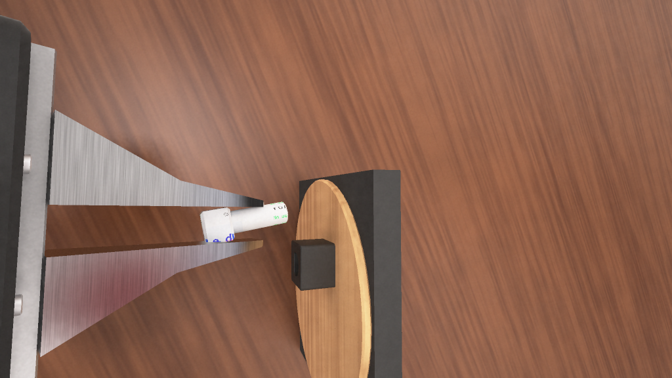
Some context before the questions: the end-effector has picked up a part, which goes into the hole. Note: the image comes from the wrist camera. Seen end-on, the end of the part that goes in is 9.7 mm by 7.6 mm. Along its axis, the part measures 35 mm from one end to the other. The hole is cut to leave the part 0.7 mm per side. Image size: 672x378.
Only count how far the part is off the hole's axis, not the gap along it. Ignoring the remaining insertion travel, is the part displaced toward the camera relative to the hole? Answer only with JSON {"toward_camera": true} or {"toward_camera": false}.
{"toward_camera": true}

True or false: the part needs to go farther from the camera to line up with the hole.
True

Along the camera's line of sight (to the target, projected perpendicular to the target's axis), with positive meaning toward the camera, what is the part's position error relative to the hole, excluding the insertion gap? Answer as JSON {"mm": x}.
{"mm": 7.9}

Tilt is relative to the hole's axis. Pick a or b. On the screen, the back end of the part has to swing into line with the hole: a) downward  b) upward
b

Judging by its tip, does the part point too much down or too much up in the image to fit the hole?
up

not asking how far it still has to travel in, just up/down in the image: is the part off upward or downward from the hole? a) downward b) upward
b
